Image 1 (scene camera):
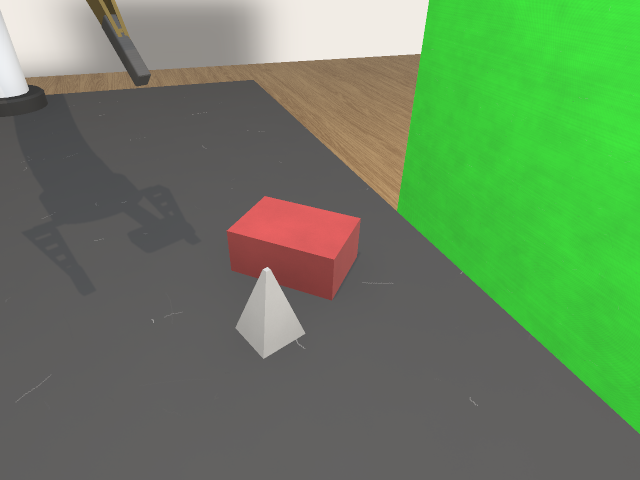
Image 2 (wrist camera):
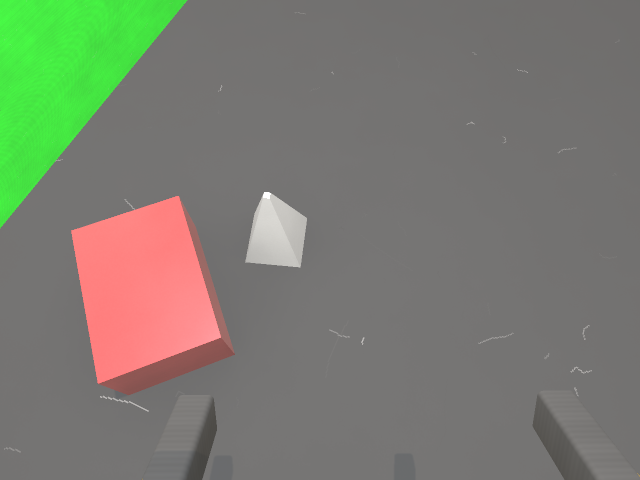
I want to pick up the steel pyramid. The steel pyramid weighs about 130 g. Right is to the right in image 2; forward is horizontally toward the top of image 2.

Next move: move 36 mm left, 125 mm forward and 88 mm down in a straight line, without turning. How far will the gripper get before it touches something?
All the way
